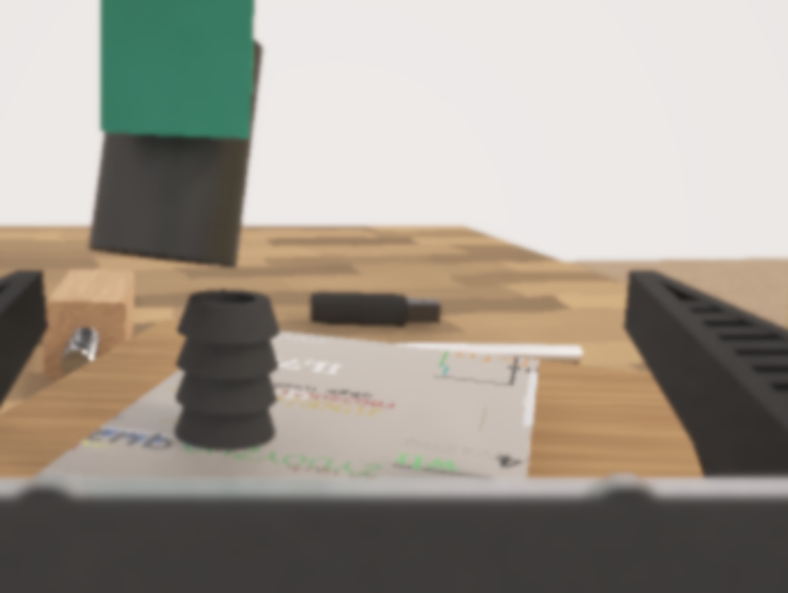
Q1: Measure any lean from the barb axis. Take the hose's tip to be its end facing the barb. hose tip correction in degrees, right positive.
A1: 5
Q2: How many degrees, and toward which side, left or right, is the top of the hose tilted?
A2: 5 degrees, right
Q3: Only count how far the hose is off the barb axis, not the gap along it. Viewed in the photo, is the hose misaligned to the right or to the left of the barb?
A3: Left
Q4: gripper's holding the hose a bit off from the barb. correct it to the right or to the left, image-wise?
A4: to the right
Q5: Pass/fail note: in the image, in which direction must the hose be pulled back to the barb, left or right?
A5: Right
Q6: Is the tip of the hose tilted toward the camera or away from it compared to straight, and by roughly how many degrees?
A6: Toward the camera, 13°
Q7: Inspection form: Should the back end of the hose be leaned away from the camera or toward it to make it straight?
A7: The back end should be leaned 13° toward the camera.
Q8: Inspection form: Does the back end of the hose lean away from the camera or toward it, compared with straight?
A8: The back end leans 13° away from the camera.
